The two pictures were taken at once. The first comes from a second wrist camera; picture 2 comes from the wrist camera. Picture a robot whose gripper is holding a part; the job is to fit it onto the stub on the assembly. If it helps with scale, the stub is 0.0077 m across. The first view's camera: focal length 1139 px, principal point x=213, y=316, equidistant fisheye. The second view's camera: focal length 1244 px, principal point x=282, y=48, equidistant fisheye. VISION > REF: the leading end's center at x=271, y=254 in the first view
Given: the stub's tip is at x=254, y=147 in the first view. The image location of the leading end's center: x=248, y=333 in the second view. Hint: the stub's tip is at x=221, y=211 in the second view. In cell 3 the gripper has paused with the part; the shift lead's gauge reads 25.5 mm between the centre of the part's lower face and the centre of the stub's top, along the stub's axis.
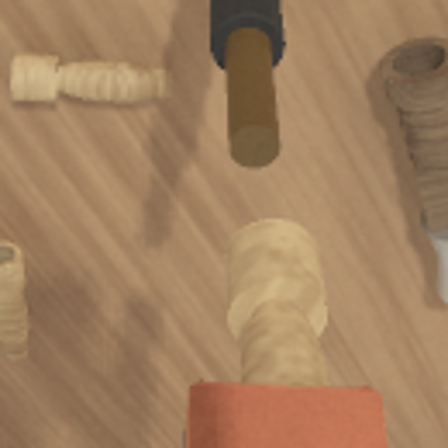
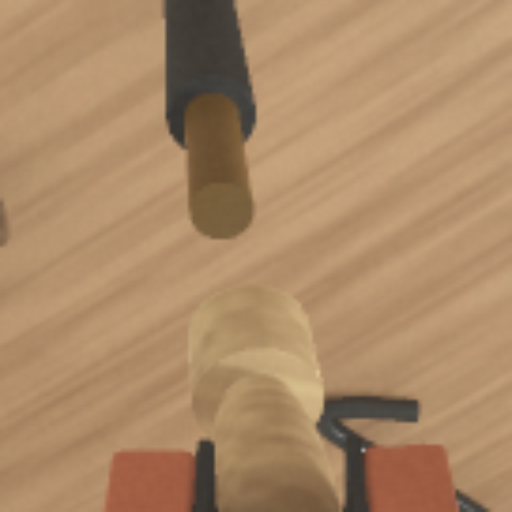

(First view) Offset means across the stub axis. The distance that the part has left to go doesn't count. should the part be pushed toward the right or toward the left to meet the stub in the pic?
toward the left
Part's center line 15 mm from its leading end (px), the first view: x=279, y=337
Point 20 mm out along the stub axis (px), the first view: x=260, y=234
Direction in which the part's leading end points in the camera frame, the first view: [-0.03, -0.69, 0.73]
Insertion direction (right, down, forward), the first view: [-0.01, -0.69, 0.72]
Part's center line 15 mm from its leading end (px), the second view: x=261, y=424
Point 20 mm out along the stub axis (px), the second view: x=231, y=297
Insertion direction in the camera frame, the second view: [-0.09, -0.33, 0.94]
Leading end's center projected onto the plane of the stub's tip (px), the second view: x=233, y=218
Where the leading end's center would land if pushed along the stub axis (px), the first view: x=262, y=140
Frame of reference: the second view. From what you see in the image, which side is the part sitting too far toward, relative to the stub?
The right
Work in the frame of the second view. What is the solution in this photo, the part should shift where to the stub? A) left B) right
A
